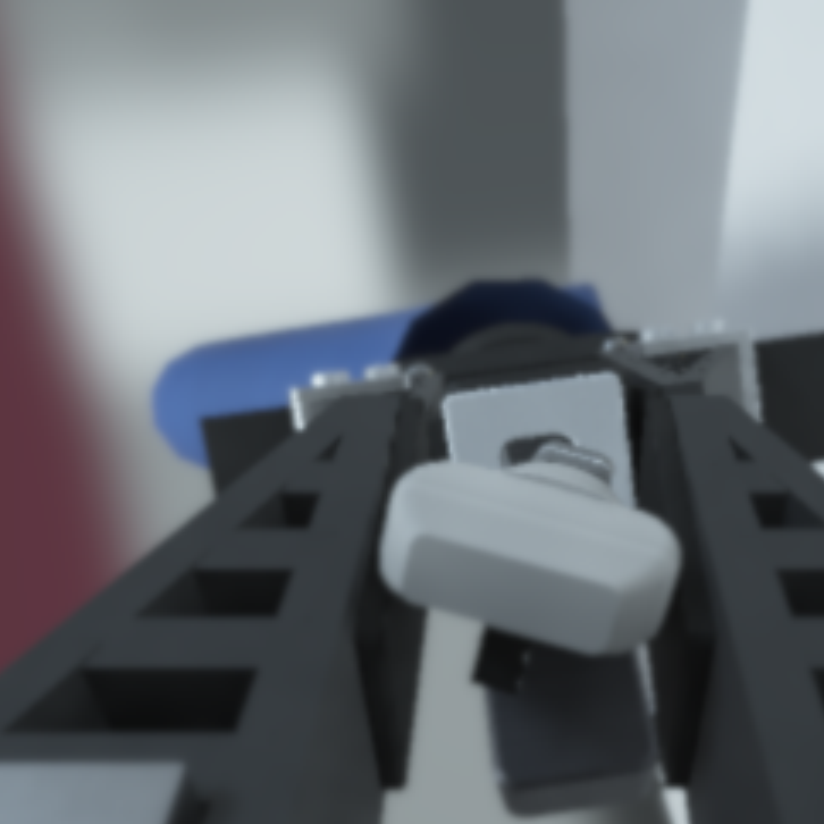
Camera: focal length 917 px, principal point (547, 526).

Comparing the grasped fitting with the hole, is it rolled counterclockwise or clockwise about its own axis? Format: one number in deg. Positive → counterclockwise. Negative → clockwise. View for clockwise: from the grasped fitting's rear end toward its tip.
-22
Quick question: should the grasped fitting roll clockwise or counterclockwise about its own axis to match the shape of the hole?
counterclockwise
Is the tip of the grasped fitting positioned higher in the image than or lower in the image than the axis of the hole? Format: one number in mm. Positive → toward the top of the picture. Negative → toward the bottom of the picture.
0
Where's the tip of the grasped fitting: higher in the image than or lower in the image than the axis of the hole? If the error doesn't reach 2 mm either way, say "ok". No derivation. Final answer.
ok
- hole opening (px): (539, 455)
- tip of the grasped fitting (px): (576, 464)
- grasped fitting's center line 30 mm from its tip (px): (524, 563)
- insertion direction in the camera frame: [0.03, -0.17, 0.98]
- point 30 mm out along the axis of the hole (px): (524, 494)
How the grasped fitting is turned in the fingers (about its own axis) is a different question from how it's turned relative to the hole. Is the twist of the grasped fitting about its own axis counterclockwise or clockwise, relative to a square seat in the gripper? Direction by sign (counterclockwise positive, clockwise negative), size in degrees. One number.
-14
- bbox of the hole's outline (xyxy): [503, 434, 576, 476]
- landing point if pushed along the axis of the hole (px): (575, 451)
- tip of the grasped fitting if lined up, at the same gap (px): (534, 468)
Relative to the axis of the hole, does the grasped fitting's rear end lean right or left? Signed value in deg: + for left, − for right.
6
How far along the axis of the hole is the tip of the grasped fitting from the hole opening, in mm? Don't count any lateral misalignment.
Can't tell exactly when looking along the axis: about 8 to 19 mm. A side view would settle it.
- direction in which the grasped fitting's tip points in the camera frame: [0.13, -0.26, 0.96]
